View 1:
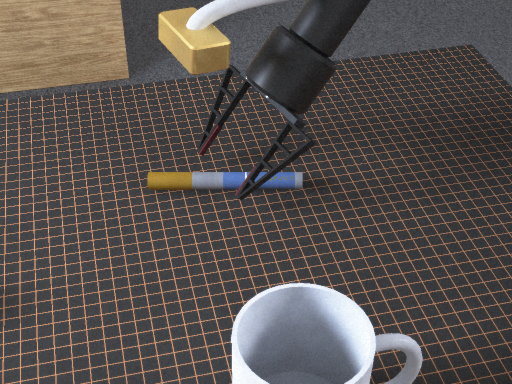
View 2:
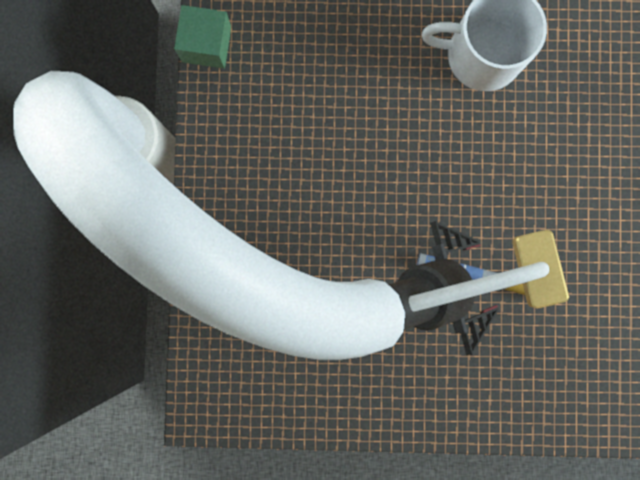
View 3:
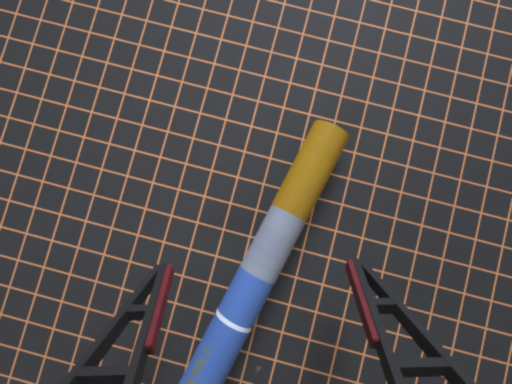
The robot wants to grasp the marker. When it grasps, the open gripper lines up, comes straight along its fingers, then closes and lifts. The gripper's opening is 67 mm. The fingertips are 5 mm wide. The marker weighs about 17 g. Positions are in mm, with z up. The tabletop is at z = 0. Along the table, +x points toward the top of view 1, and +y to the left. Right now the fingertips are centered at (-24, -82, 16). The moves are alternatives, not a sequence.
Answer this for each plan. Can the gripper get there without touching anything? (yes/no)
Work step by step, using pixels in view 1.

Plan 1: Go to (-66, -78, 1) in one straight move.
Path of the gripper's tip: (218, 174) to (212, 217)
Height above the table: 16 mm to 1 mm
After 22 mm, a finger hits the marker at (196, 173).
Answer: no

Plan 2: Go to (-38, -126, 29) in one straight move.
Path of the gripper's tip: (218, 174) to (266, 173)
Height above the table: 16 mm to 29 mm
Nothing is in the way.
Answer: yes

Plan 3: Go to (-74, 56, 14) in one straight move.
Path of the gripper's tip: (218, 174) to (54, 211)
Height above the table: 16 mm to 14 mm
Nothing is in the way.
Answer: yes

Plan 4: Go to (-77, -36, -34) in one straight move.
Path of the gripper's tip: (218, 174) to (165, 255)
Height above the table: 16 mm to -34 mm
After 25 mm, a finger hits the table at (187, 177).
Answer: no

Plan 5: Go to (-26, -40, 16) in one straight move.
Path of the gripper's tip: (218, 174) to (171, 175)
Height above the table: 16 mm to 16 mm
Nothing is in the way.
Answer: yes
